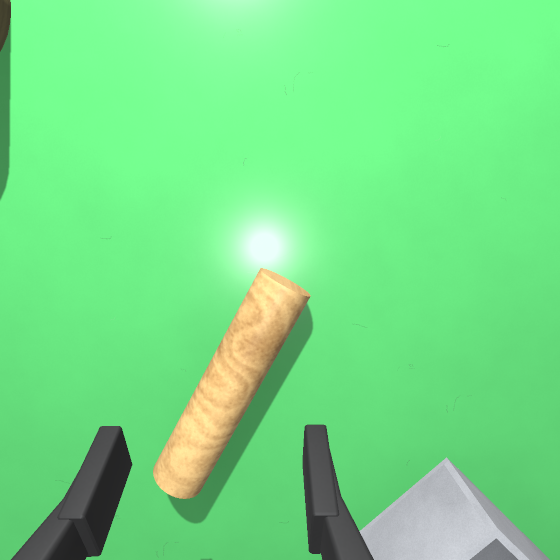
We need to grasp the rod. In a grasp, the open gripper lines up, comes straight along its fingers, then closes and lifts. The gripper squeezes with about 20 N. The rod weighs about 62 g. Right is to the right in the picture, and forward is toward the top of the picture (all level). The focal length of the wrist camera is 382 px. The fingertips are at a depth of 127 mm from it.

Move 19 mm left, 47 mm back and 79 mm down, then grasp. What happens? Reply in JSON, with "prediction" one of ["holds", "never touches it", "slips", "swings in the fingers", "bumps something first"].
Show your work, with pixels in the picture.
Open fingertips: (151, 438) and (256, 437)
Their height above the table: 27 mm
Way in: clear.
The fingers overlap it by 8 mm from their tips.
They meet a corner or a slope.
That's too steep for friction to hold.
Answer: {"prediction": "slips"}

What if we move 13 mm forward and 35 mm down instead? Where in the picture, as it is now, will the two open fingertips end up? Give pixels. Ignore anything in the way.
(157, 367) and (296, 366)

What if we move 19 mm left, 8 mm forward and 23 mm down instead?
(98, 390) and (249, 389)

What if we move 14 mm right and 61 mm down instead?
(204, 370) and (322, 370)

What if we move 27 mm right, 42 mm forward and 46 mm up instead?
(161, 389) and (459, 388)
